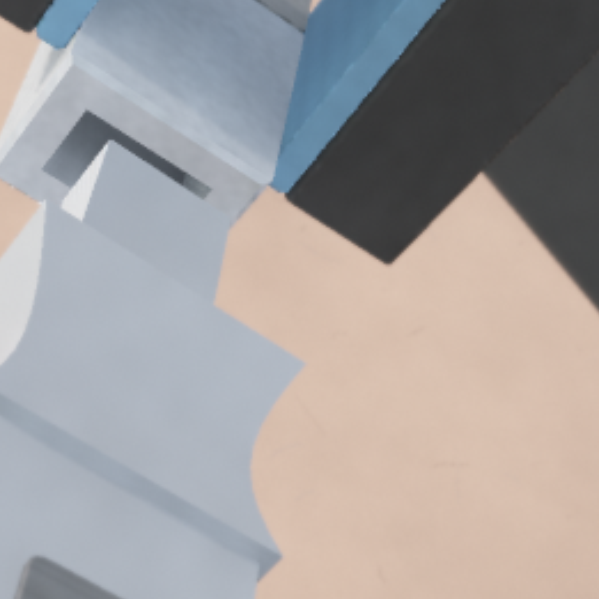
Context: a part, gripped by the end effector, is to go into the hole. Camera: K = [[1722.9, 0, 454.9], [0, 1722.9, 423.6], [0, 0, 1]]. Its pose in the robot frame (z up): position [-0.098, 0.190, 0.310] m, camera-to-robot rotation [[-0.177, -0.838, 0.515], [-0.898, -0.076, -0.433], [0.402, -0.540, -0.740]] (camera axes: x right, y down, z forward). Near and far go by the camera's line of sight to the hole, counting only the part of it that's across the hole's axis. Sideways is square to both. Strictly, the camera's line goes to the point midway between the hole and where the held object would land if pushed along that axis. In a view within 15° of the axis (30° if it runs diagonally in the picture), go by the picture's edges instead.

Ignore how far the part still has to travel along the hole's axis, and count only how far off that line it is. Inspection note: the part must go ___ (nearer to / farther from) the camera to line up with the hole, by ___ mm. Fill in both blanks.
Farther from, 3 mm
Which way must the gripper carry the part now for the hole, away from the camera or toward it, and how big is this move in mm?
Away from the camera, 3 mm.
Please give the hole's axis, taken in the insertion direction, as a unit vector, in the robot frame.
[0.94, -0.31, -0.16]
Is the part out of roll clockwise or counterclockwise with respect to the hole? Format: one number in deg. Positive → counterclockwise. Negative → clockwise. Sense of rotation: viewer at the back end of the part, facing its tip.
-1
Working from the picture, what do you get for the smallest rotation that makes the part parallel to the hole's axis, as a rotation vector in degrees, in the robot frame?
[-2, -5, 0]
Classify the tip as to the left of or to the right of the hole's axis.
Right
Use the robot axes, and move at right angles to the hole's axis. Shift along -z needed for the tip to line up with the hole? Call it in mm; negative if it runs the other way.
3
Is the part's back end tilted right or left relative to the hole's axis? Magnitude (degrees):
Right, 1°
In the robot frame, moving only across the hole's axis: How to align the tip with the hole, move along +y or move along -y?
+y
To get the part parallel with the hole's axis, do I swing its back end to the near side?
No
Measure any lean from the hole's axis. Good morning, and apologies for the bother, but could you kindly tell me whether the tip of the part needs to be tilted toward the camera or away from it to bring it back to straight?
Toward
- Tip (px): (148, 206)
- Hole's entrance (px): (127, 179)
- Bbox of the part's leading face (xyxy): [64, 136, 231, 272]
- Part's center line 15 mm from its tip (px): (102, 373)
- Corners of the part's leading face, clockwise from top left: (110, 136), (231, 216), (184, 272), (64, 195)
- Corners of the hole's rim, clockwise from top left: (86, 109), (212, 189), (165, 245), (41, 169)
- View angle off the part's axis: 32°
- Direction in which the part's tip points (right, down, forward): [0.00, -0.61, 0.79]
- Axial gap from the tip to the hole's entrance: 5 mm
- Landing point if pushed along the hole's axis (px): (166, 148)
